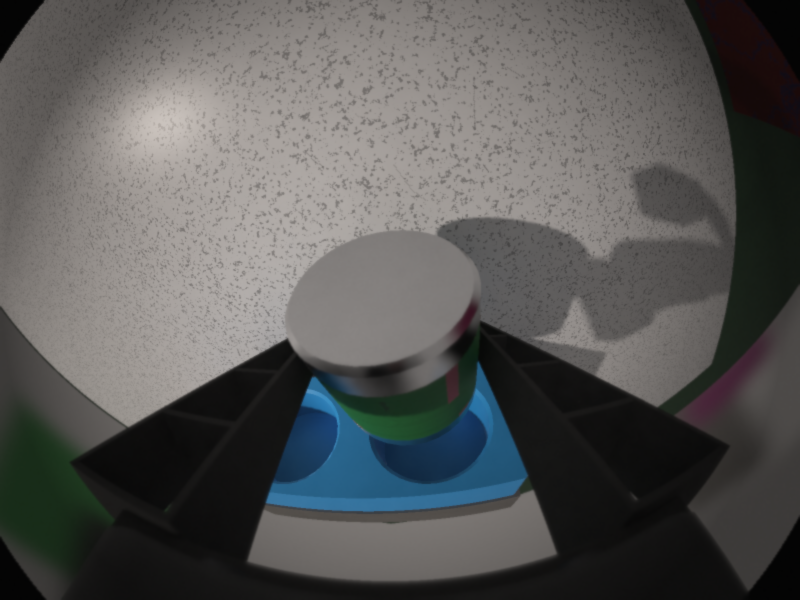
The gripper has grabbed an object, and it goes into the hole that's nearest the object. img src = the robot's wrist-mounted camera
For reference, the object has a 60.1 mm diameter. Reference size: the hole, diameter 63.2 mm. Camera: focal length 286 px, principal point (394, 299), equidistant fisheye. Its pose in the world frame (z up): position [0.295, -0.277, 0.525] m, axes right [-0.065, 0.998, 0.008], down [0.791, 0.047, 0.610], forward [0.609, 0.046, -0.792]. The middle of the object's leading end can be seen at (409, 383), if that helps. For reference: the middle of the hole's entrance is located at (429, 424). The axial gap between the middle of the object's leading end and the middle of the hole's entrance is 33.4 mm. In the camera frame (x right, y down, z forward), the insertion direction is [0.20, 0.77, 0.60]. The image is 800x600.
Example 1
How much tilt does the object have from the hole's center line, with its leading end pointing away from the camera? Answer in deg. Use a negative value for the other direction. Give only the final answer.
7

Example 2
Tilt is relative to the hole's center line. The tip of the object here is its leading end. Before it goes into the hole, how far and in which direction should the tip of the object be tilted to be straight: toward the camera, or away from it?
7° toward the camera
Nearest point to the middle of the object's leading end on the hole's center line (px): (421, 391)
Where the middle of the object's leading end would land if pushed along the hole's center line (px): (419, 417)

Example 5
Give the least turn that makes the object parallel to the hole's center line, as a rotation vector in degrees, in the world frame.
[2, -7, 0]
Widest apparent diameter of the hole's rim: 118 px
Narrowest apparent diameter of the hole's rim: 101 px
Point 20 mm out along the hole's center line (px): (425, 406)
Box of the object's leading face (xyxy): [350, 334, 471, 441]

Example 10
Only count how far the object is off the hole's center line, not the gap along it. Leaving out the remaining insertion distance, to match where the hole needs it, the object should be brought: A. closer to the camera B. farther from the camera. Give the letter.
A

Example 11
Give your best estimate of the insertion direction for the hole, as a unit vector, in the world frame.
[0.96, 0.27, 0.00]

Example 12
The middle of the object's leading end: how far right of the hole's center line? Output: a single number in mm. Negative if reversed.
-4
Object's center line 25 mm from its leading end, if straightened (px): (398, 346)
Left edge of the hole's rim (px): (372, 438)

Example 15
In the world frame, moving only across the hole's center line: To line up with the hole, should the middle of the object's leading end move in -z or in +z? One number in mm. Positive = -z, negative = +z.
-5
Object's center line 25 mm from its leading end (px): (399, 353)
